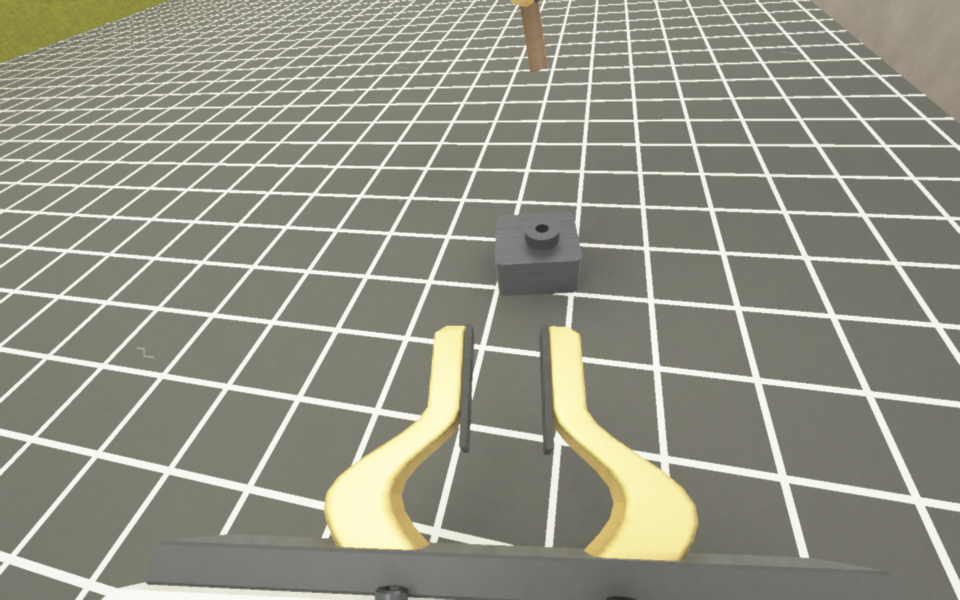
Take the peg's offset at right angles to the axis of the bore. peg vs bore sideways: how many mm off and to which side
1.3 mm, left
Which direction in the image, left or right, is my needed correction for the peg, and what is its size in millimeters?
Right, 1.3 mm
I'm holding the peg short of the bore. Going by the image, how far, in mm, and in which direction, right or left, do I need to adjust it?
1.3 mm, right
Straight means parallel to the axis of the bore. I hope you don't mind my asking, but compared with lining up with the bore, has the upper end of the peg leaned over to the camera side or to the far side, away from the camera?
Far side
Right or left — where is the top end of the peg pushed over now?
It is pushed over to the left.
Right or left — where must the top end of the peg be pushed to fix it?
It must be pushed to the right.
